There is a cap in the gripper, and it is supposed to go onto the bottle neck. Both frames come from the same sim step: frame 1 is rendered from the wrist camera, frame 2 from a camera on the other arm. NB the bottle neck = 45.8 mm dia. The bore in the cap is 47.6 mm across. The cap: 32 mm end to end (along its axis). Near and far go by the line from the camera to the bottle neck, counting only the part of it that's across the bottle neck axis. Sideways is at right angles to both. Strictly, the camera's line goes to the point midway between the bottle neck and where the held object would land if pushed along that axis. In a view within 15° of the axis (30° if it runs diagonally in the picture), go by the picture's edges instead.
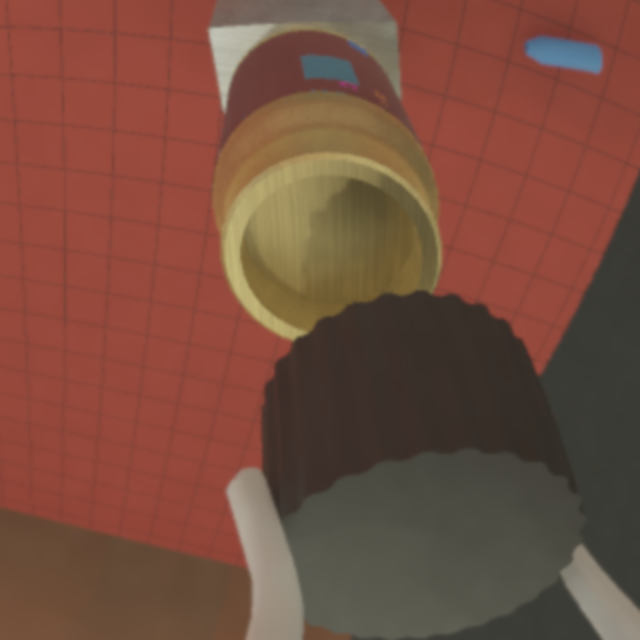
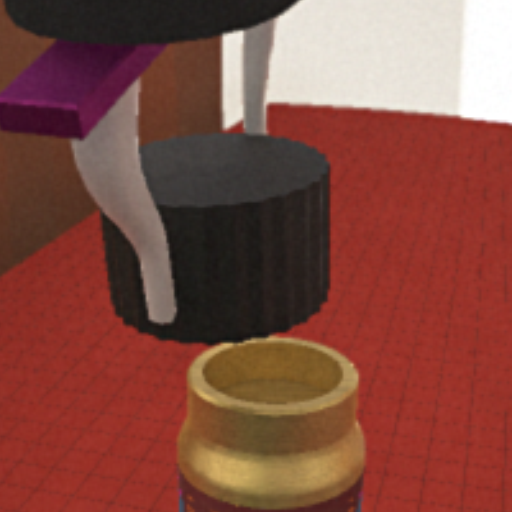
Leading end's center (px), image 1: [400, 409]
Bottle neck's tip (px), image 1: [331, 260]
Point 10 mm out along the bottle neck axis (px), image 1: [334, 289]
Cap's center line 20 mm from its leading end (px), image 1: [417, 500]
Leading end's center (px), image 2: [219, 290]
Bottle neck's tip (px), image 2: [272, 370]
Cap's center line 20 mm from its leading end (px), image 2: [215, 213]
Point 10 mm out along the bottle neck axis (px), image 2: [273, 336]
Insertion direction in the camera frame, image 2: [0.01, 0.87, 0.48]
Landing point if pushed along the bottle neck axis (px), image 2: [221, 391]
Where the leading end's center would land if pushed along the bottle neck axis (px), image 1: [389, 317]

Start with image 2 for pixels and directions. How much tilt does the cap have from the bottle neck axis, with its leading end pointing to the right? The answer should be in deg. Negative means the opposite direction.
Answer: +2

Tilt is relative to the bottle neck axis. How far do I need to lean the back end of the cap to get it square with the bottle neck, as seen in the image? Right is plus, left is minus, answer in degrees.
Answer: 2°

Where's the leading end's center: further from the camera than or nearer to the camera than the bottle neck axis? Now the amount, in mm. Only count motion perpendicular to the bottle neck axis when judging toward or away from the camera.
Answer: 12.3 mm nearer

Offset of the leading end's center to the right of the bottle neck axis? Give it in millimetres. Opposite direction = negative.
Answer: -13.5

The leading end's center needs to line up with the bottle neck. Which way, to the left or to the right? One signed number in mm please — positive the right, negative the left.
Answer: +13.5

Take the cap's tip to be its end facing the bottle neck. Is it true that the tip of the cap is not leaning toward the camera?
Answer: Yes
